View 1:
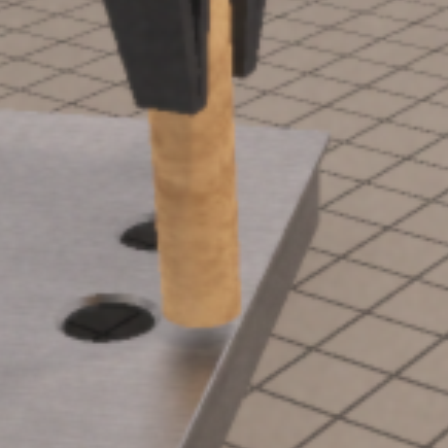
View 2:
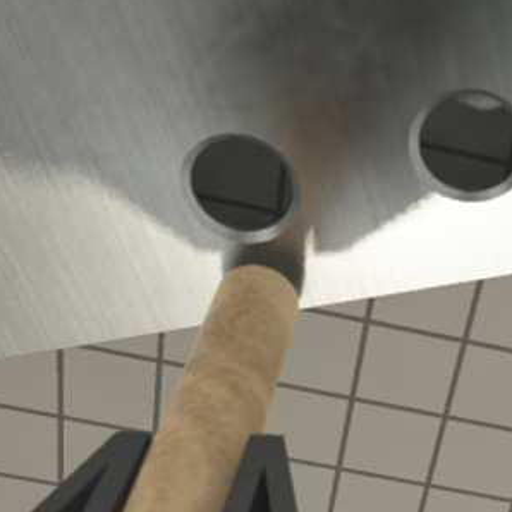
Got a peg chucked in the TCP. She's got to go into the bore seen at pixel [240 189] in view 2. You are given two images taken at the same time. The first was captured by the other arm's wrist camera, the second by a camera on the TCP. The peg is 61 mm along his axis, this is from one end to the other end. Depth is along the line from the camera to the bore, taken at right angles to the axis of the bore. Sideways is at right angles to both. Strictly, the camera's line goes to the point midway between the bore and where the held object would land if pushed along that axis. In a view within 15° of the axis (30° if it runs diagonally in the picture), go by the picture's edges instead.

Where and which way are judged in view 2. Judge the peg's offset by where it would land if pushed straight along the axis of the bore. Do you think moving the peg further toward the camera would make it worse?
No
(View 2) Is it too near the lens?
No
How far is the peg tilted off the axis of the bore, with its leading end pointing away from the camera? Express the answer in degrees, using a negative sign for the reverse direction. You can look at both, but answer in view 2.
0
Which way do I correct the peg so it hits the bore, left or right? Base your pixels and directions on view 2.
left
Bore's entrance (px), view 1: [108, 317]
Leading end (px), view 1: [202, 309]
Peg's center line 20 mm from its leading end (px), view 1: [196, 201]
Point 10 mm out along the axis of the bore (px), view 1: [103, 265]
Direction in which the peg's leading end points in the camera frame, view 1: [-0.01, 0.81, 0.59]
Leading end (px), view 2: [257, 301]
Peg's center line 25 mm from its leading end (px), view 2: [225, 391]
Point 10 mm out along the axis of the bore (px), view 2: [226, 219]
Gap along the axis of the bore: 4.3 mm
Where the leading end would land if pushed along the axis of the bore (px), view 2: [262, 287]
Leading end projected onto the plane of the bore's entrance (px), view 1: [203, 331]
